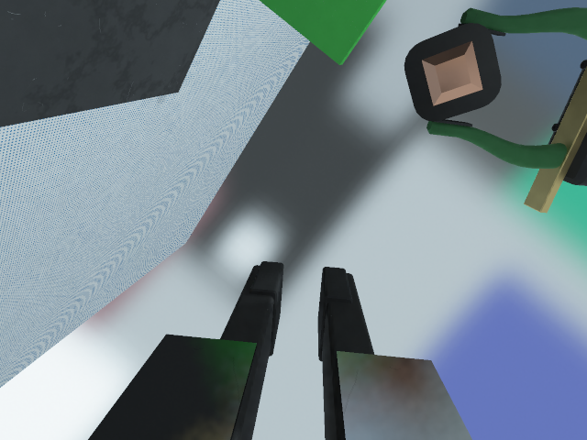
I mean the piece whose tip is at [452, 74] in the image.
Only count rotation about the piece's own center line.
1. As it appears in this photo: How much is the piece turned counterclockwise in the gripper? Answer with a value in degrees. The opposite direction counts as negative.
31
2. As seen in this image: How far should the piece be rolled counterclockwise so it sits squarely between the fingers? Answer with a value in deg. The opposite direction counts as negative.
-31
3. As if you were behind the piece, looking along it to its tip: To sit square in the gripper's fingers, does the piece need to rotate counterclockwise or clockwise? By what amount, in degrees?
31 degrees counterclockwise
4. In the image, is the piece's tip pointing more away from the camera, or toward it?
toward
